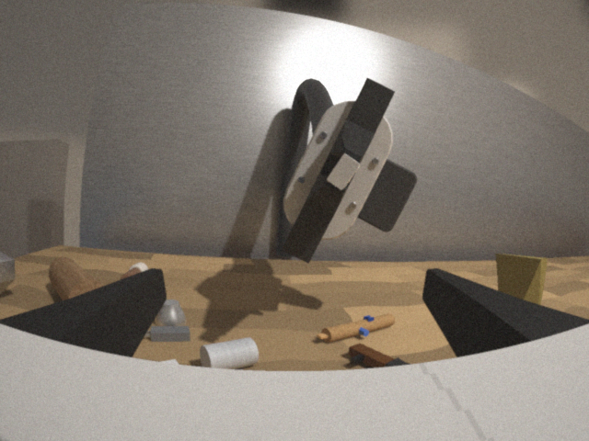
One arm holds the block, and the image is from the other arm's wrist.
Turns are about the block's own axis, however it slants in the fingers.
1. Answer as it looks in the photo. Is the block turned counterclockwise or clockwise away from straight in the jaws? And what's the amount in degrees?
Clockwise, 8°
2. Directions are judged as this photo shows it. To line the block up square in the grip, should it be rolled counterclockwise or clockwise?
Counterclockwise
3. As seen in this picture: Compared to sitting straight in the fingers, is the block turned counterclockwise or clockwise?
Clockwise
